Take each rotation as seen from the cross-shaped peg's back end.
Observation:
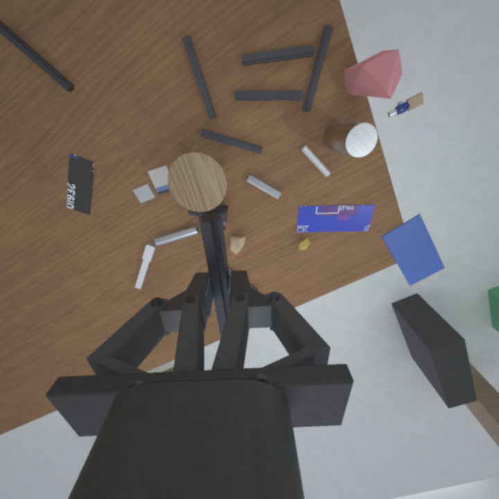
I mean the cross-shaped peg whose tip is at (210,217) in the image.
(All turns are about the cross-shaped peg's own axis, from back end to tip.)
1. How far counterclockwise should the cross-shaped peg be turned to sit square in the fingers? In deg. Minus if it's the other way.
-19
